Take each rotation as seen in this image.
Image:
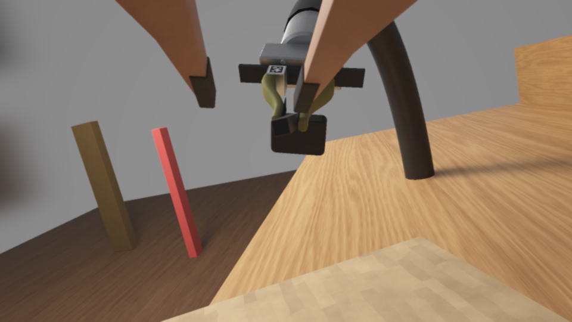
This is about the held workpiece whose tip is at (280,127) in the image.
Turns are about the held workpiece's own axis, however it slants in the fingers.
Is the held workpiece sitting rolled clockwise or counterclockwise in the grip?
counterclockwise

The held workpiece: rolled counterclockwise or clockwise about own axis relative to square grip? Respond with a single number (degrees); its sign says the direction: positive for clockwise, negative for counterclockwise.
-16.0
